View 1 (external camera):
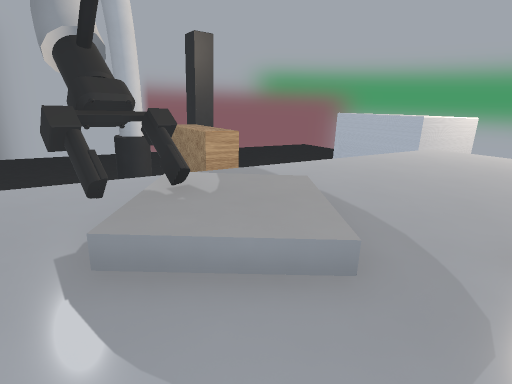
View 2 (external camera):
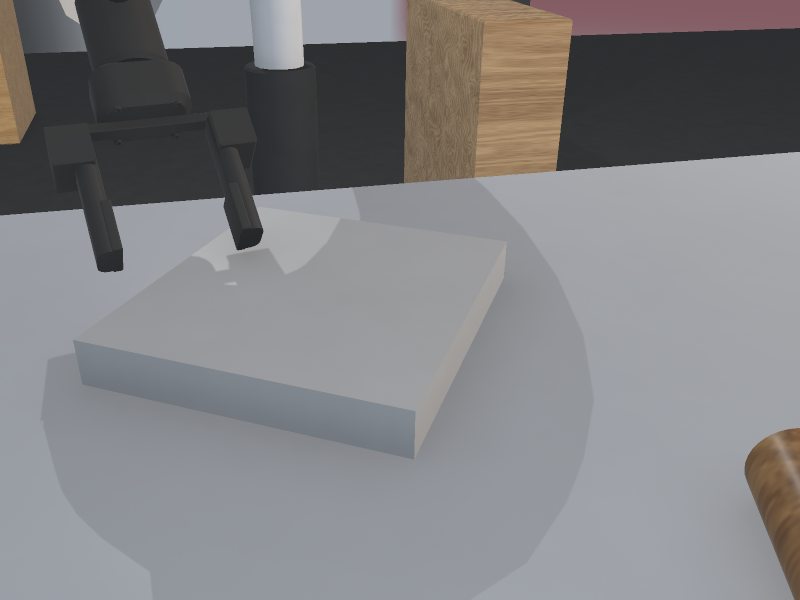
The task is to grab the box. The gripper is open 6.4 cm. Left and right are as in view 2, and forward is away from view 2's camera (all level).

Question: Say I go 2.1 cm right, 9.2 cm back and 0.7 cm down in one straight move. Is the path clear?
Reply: No.
